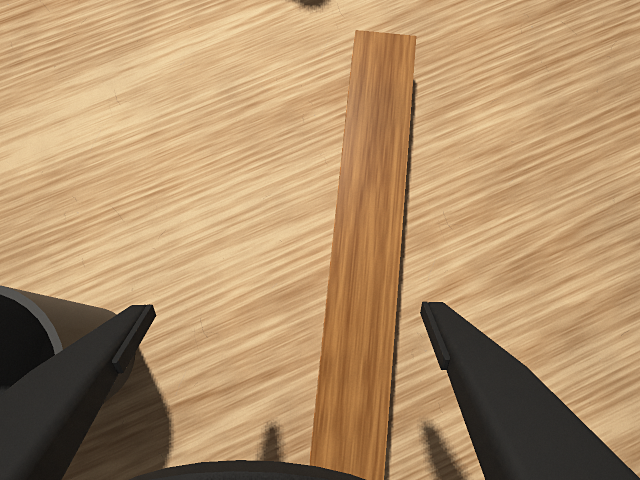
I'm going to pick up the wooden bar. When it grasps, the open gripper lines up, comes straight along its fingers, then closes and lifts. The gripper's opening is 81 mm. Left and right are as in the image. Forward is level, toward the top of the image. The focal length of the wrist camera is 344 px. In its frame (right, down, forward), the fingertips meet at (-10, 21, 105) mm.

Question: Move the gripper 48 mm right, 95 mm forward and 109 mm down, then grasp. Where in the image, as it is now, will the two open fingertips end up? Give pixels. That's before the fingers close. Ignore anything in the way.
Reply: (316, 155) and (439, 154)

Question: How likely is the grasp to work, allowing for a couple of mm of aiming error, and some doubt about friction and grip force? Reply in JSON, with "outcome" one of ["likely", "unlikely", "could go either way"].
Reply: {"outcome": "likely"}
